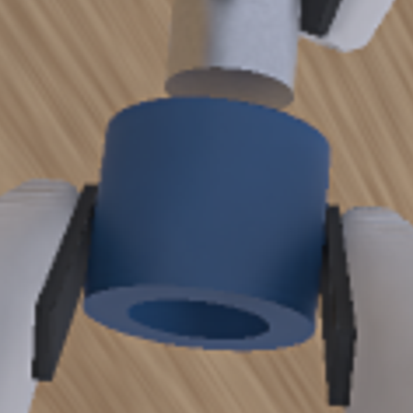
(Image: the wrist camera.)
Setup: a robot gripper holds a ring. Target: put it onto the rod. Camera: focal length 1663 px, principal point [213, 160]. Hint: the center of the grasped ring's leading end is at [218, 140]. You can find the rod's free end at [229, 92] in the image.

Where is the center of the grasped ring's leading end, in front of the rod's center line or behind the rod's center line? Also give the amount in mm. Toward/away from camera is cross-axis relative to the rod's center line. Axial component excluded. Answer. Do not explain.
Behind, 2.1 mm
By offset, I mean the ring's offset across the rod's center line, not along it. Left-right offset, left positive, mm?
0.6 mm
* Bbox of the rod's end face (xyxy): [164, 67, 294, 115]
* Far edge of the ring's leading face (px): [215, 177]
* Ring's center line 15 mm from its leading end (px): [202, 280]
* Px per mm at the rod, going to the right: 9.8
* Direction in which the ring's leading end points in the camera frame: [0.11, -0.93, 0.35]
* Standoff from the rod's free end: 4.5 mm
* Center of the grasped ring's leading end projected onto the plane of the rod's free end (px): [222, 99]
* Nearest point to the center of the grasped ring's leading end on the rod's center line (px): [225, 133]
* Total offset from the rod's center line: 2.1 mm
